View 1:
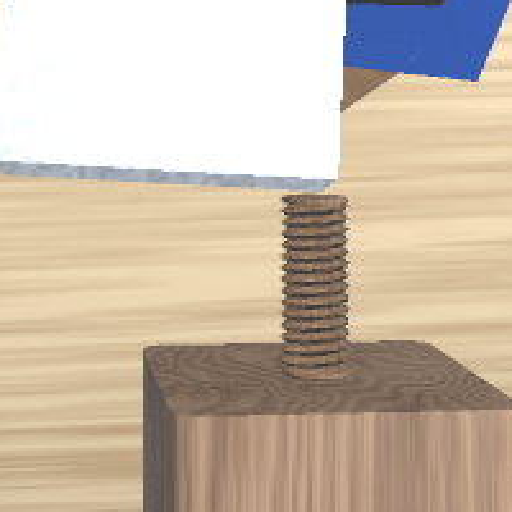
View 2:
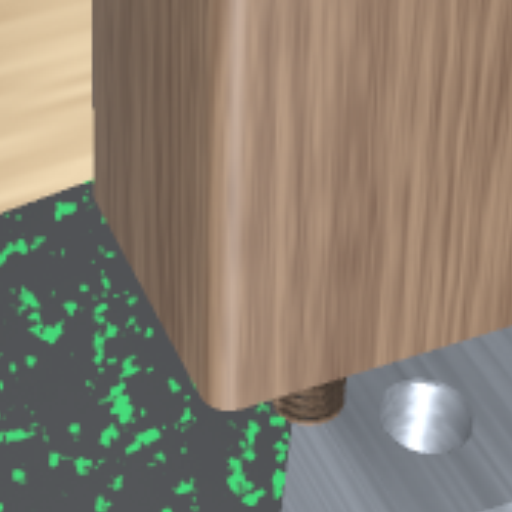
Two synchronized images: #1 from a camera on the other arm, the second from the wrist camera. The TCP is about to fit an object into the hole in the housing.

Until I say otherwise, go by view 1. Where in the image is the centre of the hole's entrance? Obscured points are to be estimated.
(219, 182)

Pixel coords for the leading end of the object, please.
(314, 196)

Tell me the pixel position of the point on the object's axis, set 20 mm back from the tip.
(315, 436)

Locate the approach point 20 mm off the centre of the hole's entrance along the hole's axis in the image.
(206, 434)

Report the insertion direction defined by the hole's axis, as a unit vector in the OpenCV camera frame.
[0.06, -0.99, 0.13]

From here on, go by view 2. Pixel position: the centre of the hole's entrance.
(426, 415)

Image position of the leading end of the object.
(308, 400)

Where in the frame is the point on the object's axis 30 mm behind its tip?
(321, 71)

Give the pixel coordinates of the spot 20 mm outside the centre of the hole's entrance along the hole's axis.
(460, 208)

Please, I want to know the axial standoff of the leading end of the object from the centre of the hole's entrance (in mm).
0.9 mm

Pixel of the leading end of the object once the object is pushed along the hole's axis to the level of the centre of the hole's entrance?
(307, 408)

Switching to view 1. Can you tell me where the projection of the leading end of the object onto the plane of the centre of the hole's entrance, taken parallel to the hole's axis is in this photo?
(315, 186)

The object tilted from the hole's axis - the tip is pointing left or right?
left

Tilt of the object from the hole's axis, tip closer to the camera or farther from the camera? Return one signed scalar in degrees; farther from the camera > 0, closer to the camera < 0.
-3

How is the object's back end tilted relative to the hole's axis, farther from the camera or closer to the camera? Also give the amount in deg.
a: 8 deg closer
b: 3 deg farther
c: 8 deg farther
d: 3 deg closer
b

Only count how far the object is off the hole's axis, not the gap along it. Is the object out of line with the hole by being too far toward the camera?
No

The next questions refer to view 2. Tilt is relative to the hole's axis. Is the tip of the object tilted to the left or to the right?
The tip is tilted to the right.

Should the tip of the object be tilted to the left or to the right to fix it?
The tip should be tilted to the left.
